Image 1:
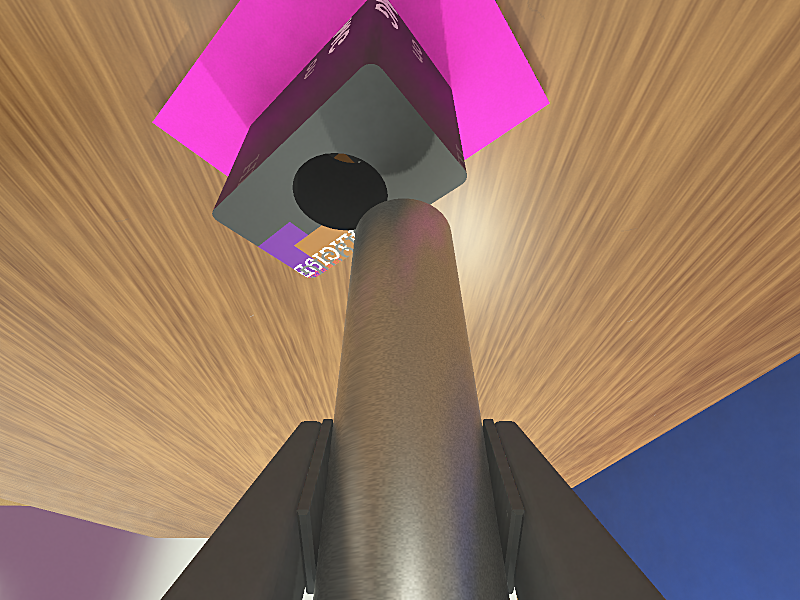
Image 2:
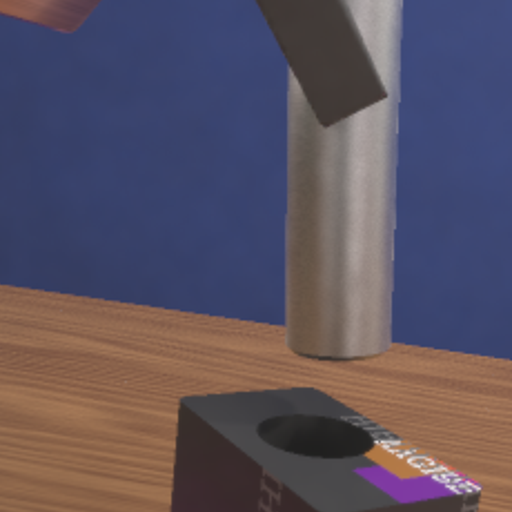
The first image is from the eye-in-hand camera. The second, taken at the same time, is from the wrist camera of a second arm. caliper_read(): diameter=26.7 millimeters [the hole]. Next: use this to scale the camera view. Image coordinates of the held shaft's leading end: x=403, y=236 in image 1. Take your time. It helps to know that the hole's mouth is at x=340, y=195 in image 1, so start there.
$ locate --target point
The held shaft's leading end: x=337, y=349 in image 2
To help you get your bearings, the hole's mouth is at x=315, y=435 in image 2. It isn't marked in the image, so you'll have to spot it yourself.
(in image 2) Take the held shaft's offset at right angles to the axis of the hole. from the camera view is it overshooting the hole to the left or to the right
to the right
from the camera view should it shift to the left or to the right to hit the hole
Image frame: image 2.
to the left
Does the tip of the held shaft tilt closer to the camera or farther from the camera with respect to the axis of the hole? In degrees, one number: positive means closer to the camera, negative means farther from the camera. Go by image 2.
1
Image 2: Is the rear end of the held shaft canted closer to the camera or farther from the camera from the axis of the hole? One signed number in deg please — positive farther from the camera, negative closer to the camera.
1
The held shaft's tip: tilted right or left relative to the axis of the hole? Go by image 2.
Right
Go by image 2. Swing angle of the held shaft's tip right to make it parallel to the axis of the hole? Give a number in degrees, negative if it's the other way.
-6
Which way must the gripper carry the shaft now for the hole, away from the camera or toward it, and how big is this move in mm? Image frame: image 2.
Toward the camera, 17.4 mm.
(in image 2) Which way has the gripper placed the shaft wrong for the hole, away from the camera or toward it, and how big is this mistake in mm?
Away from the camera, 17.4 mm.
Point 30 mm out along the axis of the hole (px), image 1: x=329, y=276
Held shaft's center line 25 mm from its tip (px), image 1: x=404, y=308
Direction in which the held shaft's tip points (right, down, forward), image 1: [-0.01, -0.73, 0.69]
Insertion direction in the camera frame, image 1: [0.00, -0.79, 0.61]
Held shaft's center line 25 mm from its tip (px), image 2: x=340, y=245
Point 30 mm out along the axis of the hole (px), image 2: x=331, y=304
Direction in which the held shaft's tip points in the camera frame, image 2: [-0.01, 0.98, 0.21]
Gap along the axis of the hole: 15.6 mm
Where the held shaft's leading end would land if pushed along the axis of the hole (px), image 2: x=330, y=411
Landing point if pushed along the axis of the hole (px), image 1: x=402, y=198
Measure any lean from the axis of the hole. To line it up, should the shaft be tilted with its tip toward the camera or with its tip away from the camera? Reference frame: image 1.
Tilt it 6° with its tip toward the camera.
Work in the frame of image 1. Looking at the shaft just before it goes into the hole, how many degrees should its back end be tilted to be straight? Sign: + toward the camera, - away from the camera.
-6°
